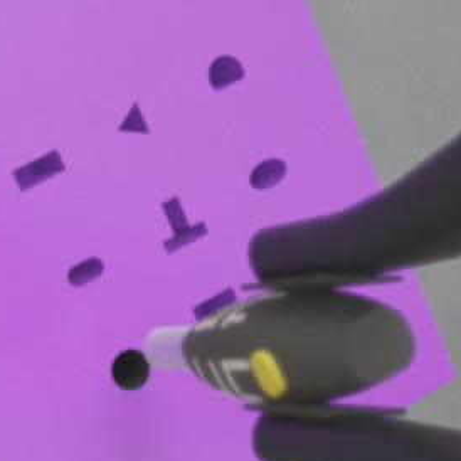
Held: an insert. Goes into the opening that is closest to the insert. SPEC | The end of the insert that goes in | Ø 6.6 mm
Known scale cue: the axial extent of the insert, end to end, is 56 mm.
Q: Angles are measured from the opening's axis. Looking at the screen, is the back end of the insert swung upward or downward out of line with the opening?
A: upward
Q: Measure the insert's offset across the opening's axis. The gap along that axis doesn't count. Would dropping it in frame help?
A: Yes
